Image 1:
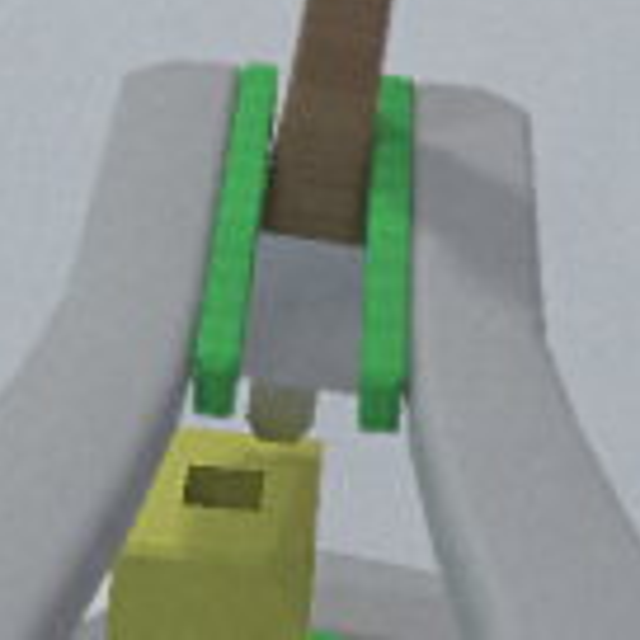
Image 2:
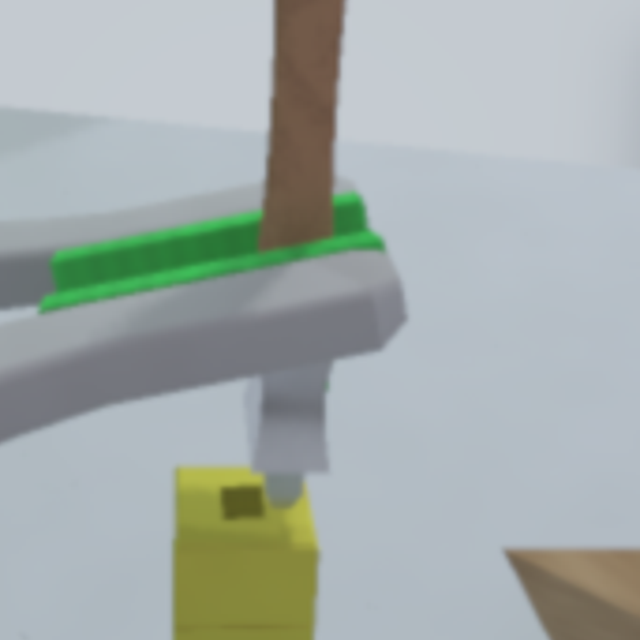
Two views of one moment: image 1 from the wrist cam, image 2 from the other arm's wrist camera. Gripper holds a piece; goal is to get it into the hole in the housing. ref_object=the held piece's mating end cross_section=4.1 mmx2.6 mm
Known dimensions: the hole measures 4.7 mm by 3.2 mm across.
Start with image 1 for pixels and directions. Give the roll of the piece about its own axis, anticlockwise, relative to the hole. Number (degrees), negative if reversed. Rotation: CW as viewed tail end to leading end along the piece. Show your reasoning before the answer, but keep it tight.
Across its leading end, its midline runs from (258, 432) to (294, 437)
Matched to the hole, that would run from (258, 432) to (294, 437)
So it's rolled about 0°
=> 0
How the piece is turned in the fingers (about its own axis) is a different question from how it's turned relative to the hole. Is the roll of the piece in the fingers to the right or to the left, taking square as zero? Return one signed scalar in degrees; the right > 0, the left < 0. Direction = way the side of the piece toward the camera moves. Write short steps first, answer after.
Across its leading end, its midline runs from (258, 432) to (294, 437)
Square in the fingers, that would run from (258, 432) to (294, 437)
So it's rolled about 0°
=> 0
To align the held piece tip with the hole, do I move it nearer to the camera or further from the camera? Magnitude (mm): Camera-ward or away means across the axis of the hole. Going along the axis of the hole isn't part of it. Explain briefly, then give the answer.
Image 1: leading end at (276, 434), hole at (223, 488)
Image 2: leading end at (280, 499), hole at (243, 502)
Let g be the gap along the axis, d the offset away from image 1's camera, and s the offset to the right in image 1
s ≈ 2.9 mm
In image 1 it looks 2.9 mm out along the axis: 0.75 g + 0.66 d - 0.01 s = 2.9
In image 2 it looks 2.7 mm across the axis (right is positive): 0.99 d + 0.1 s = 2.7
Solving: g = 1.8 mm, d = 2.4 mm
=> 2.4 mm nearer
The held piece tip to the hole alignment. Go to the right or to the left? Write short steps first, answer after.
Leading end at (276, 434), hole at (223, 488)
Gap along the axis ≈ 1.8 mm
Pushed straight in, it lands at (273, 461)
Its miss has a component of 47.1 px to the right
Scale that way ≈ 16.37 px/mm
Offset = 47.1 / 16.37 = 2.9 mm
=> left
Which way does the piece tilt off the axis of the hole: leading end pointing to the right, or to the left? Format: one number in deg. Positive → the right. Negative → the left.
-4
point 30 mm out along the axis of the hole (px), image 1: (265, 24)
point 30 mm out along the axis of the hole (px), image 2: (256, 104)
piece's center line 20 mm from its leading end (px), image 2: (295, 241)
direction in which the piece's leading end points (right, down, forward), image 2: [-0.04, 0.93, 0.37]
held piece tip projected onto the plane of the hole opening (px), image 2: (279, 522)
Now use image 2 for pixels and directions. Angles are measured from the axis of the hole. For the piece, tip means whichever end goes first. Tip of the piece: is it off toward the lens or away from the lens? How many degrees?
Away from the lens, 4°
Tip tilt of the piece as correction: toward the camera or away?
As correction, the tip should be tilted 4° toward the camera.
